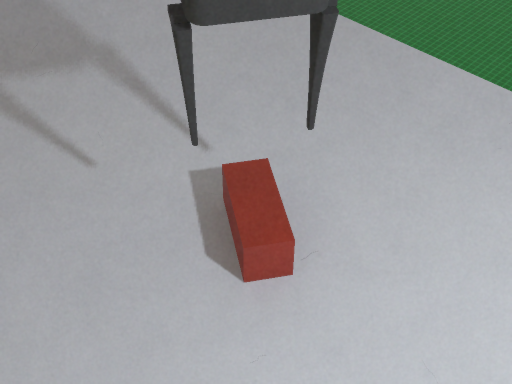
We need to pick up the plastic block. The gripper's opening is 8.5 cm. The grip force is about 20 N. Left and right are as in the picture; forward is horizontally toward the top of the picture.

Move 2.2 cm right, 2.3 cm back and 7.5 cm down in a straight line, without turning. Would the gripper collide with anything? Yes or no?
No
